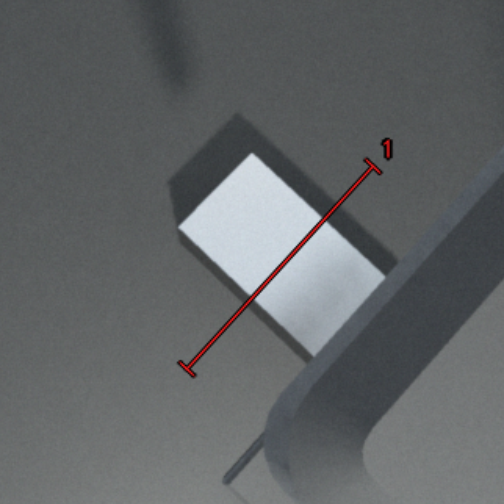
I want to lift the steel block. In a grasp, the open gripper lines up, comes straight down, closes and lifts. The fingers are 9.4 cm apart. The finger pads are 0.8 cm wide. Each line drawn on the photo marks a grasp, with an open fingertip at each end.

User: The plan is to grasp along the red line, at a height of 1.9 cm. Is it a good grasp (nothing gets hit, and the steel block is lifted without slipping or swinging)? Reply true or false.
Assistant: true
